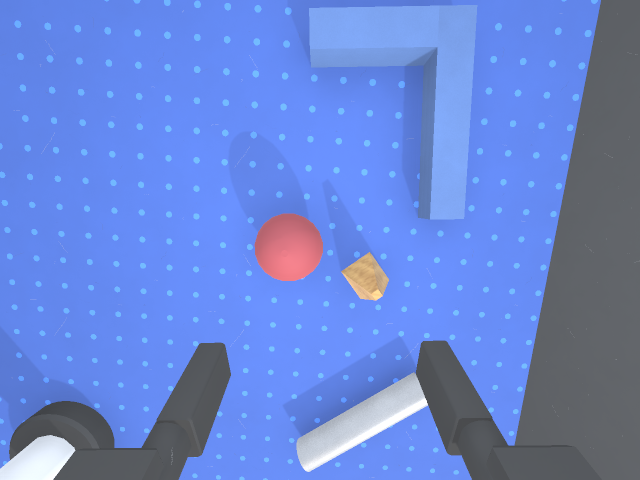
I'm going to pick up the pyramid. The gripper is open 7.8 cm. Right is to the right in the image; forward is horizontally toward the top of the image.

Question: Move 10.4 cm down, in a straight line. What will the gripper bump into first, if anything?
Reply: The pyramid
